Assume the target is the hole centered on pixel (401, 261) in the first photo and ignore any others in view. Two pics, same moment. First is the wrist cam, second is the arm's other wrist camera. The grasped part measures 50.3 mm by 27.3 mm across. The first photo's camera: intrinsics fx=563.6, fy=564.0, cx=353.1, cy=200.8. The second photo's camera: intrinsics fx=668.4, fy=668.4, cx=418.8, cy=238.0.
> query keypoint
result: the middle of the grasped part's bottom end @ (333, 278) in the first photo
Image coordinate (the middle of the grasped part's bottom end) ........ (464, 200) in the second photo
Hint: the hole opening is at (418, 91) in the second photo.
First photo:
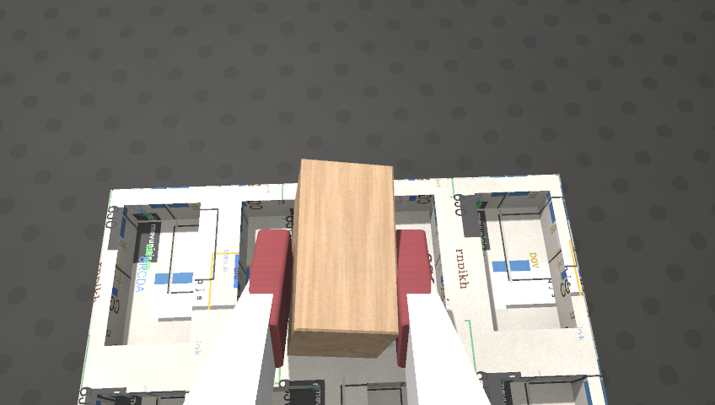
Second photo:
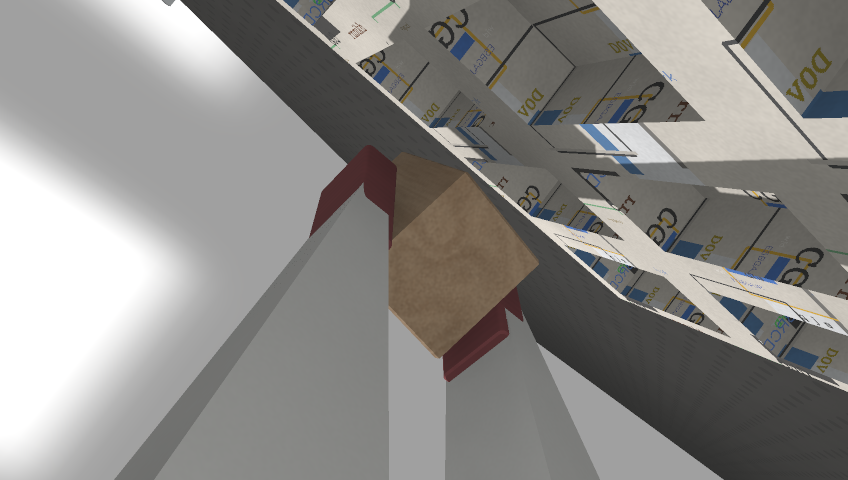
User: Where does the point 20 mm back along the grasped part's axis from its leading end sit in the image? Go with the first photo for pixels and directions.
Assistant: (342, 255)
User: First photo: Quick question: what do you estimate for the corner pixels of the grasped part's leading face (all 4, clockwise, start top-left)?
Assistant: (295, 206), (371, 212), (374, 356), (288, 354)
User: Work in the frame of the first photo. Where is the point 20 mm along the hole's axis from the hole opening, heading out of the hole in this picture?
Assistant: (406, 241)
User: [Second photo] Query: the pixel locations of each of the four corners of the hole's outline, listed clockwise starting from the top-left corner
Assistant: (355, 63), (403, 39), (498, 126), (429, 127)
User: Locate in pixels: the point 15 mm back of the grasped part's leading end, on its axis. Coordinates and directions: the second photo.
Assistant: (420, 241)
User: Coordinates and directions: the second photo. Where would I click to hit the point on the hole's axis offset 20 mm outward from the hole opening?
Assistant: (370, 153)
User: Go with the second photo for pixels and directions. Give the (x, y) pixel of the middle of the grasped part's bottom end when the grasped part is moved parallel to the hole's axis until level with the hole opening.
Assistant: (501, 152)
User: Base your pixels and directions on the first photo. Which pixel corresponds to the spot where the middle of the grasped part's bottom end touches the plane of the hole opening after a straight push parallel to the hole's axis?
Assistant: (334, 290)
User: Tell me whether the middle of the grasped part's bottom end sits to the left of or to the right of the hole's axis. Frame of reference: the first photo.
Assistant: Left
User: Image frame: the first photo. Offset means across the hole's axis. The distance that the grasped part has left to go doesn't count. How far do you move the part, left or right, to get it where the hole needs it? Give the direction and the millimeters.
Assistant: 22.5 mm right
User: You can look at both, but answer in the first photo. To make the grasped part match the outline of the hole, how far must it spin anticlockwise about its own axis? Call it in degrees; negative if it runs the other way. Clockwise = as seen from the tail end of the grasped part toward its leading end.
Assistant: +2
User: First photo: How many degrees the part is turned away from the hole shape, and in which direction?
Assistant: 2° clockwise
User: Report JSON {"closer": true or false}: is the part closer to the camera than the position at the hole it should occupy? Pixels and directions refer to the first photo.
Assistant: {"closer": true}
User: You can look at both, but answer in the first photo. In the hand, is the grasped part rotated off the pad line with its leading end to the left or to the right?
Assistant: Left
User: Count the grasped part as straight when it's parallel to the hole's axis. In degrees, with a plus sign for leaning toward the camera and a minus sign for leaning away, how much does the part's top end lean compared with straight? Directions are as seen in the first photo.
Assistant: -4°
